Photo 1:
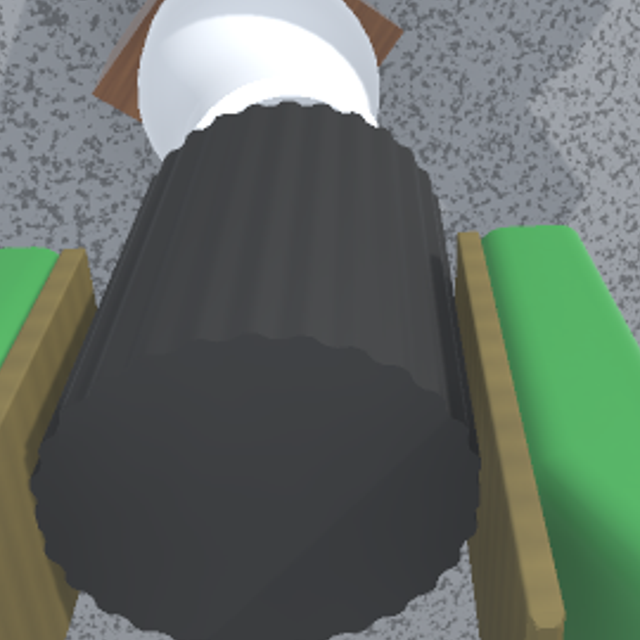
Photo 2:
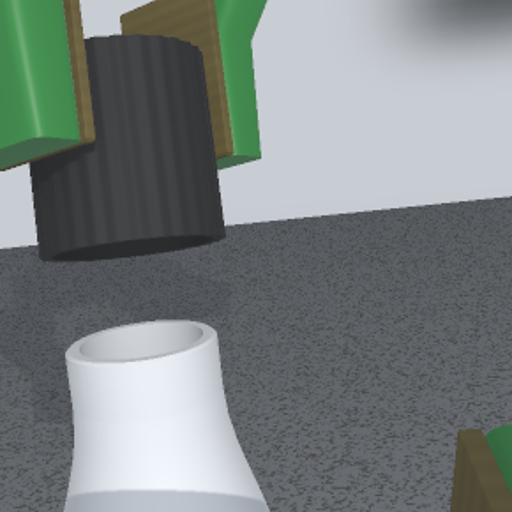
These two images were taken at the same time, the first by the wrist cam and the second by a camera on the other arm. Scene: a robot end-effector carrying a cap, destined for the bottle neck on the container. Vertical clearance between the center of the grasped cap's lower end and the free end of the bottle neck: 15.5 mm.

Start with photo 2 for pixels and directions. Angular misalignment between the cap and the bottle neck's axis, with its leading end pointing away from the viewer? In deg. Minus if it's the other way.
-15
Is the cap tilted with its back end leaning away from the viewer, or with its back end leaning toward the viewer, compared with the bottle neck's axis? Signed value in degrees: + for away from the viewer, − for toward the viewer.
15
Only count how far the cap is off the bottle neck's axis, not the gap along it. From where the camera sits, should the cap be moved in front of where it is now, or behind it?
in front
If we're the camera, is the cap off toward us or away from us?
away from us
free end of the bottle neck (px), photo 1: (288, 178)
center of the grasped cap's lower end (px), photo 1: (294, 232)
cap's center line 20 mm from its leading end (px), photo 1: (277, 378)
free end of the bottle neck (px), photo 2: (141, 340)
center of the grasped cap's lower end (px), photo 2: (134, 248)
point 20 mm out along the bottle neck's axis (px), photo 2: (126, 223)
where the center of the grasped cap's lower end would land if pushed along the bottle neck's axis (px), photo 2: (145, 338)
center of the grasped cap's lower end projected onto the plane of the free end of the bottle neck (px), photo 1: (280, 179)
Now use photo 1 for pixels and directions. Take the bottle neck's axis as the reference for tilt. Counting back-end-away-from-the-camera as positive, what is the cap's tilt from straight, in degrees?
8 degrees
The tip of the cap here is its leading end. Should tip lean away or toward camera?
away
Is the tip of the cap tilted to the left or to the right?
The tip is tilted to the right.
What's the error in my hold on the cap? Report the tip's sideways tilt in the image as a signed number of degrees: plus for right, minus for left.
12°
